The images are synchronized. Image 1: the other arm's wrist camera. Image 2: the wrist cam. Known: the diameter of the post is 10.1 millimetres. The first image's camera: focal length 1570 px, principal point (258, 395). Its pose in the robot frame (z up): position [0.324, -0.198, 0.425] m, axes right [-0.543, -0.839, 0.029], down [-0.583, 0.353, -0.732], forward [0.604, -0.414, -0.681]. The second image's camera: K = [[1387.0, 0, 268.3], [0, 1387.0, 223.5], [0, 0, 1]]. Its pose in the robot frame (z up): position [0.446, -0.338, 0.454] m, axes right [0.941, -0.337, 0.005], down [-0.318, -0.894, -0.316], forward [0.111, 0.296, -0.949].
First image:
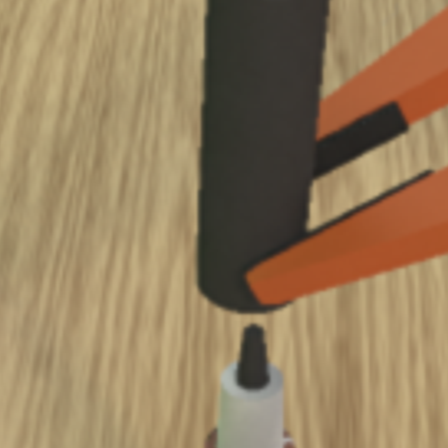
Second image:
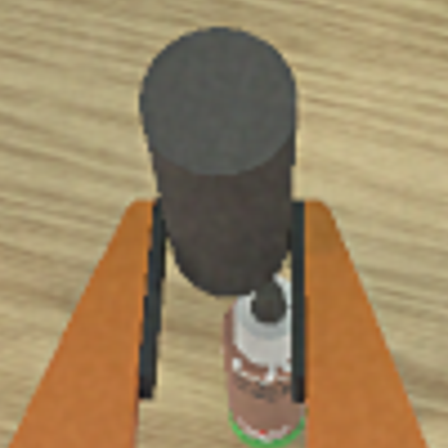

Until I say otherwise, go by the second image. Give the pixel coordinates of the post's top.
(269, 288)
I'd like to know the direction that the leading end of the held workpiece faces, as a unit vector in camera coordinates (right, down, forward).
[0.00, 0.29, 0.96]
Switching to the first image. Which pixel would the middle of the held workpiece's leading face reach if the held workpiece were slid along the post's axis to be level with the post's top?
(246, 355)
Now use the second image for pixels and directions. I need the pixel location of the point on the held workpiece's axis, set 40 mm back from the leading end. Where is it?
(220, 122)
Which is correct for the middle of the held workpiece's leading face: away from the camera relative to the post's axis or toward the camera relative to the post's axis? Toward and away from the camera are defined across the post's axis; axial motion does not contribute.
Away
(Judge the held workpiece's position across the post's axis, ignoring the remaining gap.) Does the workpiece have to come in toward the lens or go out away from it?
in
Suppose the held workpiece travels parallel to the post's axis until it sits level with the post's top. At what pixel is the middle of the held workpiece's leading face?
(232, 272)
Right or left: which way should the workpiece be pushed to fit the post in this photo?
It should be pushed to the right.
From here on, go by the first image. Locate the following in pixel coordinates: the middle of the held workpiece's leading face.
(248, 281)
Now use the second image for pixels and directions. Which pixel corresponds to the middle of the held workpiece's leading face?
(230, 241)
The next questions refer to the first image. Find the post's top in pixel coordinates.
(254, 331)
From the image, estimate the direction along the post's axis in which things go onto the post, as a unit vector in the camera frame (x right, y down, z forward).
[-0.03, 0.73, 0.68]
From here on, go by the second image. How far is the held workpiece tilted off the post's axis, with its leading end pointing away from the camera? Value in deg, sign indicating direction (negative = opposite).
2
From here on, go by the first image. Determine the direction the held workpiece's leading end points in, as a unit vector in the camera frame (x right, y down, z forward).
[-0.06, 0.73, 0.68]
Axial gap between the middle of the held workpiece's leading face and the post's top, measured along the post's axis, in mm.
13.1 mm
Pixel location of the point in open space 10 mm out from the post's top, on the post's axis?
(255, 276)
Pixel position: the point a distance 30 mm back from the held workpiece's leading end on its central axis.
(262, 86)
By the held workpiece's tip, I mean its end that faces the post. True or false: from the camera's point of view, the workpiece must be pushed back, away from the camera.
True
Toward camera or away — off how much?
5.2 mm toward the camera.
